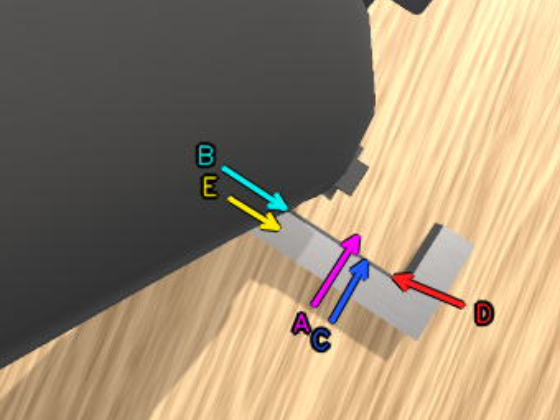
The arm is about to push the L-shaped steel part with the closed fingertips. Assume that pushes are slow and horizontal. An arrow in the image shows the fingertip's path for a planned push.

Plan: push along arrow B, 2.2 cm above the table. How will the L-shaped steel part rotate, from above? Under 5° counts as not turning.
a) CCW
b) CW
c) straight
c
